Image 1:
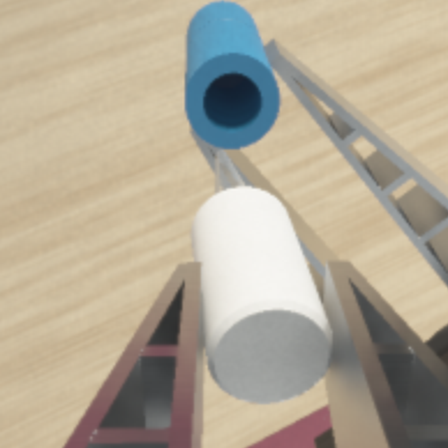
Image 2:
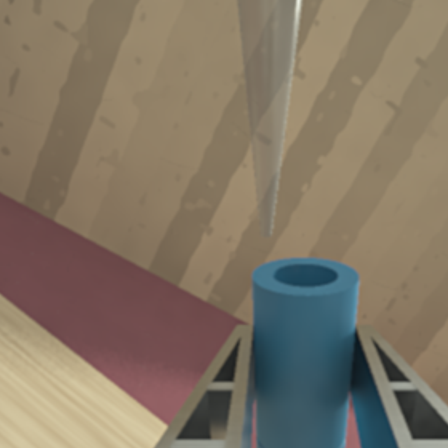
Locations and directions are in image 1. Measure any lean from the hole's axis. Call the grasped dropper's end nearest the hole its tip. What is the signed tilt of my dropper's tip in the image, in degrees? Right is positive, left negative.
-3°

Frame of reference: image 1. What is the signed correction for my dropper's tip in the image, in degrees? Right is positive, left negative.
3°

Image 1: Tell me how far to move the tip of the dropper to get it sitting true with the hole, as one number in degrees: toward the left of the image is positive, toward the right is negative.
-3°

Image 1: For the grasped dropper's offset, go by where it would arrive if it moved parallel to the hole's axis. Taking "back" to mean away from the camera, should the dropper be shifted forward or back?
forward

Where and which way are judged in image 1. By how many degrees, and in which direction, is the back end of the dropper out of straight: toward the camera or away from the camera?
2°, away from the camera

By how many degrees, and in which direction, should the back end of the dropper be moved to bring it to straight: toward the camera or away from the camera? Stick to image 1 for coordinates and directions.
2°, toward the camera

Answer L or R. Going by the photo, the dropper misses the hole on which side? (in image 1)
L

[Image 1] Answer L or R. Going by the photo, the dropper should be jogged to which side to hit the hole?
R
